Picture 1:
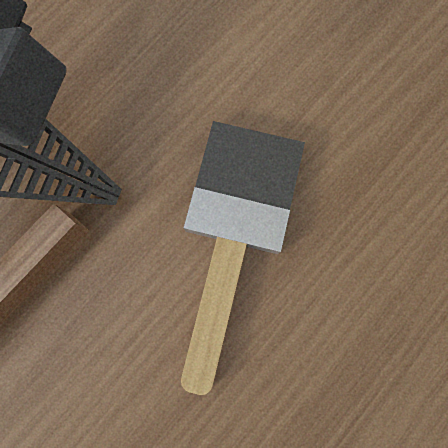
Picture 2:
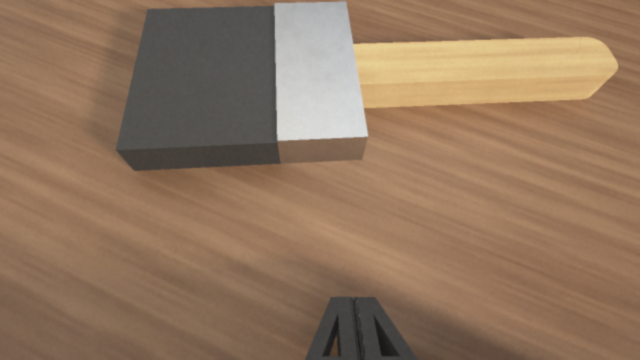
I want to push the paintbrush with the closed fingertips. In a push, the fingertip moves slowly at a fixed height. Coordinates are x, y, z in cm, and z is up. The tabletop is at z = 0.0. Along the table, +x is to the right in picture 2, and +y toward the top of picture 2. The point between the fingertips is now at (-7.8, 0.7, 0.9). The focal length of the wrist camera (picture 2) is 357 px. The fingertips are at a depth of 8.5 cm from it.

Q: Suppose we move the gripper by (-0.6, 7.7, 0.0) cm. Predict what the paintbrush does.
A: It slides along with almost no turn.
